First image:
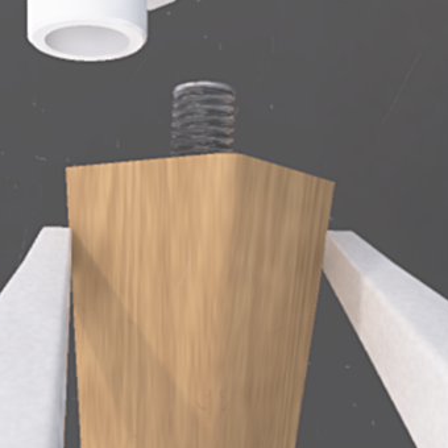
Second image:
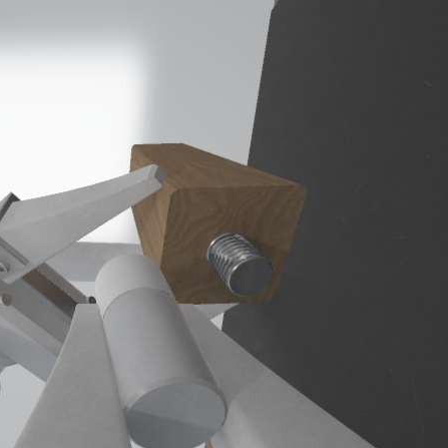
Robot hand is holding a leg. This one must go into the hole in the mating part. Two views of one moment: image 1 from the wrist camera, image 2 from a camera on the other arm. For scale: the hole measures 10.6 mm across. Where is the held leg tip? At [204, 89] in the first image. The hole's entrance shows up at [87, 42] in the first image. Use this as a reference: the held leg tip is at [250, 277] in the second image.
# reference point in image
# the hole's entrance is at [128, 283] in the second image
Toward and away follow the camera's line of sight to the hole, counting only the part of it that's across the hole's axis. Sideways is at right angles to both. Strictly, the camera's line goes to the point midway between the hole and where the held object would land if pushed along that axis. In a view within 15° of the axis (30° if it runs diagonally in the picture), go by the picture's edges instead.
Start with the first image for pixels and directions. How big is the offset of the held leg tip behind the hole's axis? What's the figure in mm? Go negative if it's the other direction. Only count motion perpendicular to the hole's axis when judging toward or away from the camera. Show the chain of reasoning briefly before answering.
The first image: tip at [204, 89], hole at [87, 42]
The second image: tip at [250, 277], hole at [128, 283]
Let g be the gap along the axis, d the offset away from the first image's camera, and s the offset to the right in the first image
s ≈ 16.1 mm
In the first image it looks 6.8 mm out along the axis: 0.94 g + 0.34 d - 0.04 s = 6.8
In the second image it looks 24.8 mm across the axis (right is positive): 0.95 d + 0.32 s = 24.8
Solving: g = 0.4 mm, d = 20.7 mm
So: 20.7
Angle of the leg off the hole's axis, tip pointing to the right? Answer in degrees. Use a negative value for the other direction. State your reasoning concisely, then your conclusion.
Tip at [204, 89]
50 mm back along its center line: [188, 410]
If it were straight, that would be at [202, 410]
The difference has a component of 14.0 px to the left
At about 6.56 px/mm, that's 14.0 / 6.56 = 2.1 mm
Its rear end leans asin(2.1 / 50) = 2° that way, so its tip points to the right
So: 2
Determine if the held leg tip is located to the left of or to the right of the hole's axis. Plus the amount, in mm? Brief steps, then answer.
Tip at [204, 89], hole at [87, 42]
Gap along the axis ≈ 0.3 mm
Pushed straight in, it lands at [204, 87]
Its miss has a component of 115.4 px to the right
Scale that way ≈ 7.15 px/mm
Offset = 115.4 / 7.15 = 16.1 mm
So: 16.1 mm right
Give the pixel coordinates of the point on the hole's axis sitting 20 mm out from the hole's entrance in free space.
[85, 203]
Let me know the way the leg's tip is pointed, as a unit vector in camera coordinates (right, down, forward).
[0.05, -1.00, 0.04]
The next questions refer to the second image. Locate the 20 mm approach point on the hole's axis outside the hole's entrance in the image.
[115, 246]
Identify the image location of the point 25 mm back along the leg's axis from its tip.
[209, 231]
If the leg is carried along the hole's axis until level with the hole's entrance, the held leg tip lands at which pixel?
[251, 278]
